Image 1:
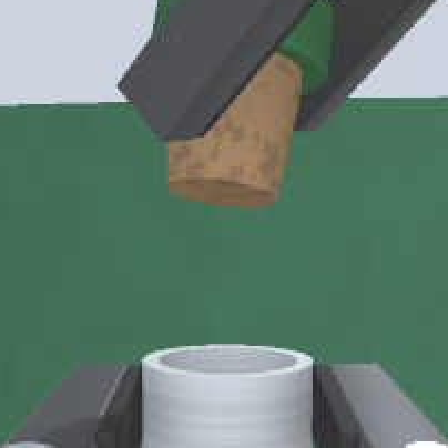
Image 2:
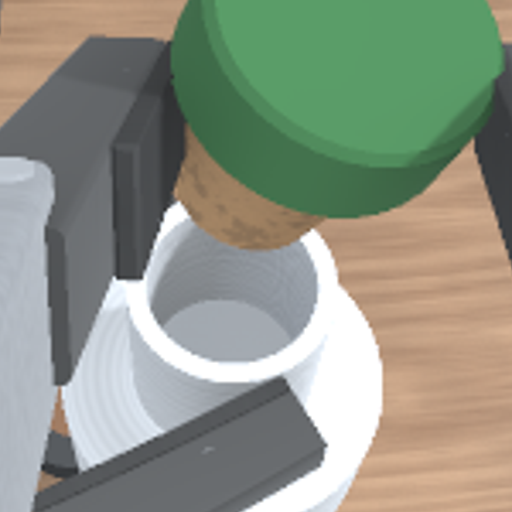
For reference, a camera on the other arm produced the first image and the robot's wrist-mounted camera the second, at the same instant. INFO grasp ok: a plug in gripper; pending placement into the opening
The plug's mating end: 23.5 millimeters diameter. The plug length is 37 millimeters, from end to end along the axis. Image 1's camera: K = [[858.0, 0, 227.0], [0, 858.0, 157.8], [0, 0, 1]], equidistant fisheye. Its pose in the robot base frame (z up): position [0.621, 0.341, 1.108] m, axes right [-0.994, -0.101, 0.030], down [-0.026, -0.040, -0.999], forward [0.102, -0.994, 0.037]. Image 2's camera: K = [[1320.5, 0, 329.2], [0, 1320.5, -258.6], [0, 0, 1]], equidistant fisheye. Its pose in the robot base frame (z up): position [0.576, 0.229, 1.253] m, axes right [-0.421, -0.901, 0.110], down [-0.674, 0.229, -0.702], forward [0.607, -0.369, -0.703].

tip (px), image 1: (221, 193)
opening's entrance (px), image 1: (227, 359)
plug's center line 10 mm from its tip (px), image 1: (228, 138)
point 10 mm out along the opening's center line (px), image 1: (227, 303)
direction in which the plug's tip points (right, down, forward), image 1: [-0.12, 0.95, -0.27]
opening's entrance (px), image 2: (232, 284)
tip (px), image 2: (248, 179)
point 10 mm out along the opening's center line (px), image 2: (234, 255)
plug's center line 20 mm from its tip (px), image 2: (305, 99)
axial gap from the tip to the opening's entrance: 29 mm
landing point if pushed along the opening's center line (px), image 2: (238, 271)
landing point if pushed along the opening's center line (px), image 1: (220, 357)
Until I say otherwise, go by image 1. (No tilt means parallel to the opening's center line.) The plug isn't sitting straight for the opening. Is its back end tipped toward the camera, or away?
Away
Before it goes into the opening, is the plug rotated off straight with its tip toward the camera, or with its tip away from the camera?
It's rotated with its tip toward the camera.
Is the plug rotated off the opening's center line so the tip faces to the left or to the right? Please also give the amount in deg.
left, 7 deg
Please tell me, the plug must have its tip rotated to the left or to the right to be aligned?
To the right.
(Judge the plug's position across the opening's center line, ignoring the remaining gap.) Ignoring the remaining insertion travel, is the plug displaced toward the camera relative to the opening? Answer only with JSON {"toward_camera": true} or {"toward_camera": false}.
{"toward_camera": false}
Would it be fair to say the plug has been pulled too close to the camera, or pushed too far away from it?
pushed
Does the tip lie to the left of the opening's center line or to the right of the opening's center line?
left
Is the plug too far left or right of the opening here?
left
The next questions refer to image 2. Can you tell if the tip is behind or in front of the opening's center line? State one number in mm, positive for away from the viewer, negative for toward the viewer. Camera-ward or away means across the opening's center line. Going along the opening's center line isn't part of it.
2
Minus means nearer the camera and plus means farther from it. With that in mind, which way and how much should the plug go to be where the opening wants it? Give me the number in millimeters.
-2 mm
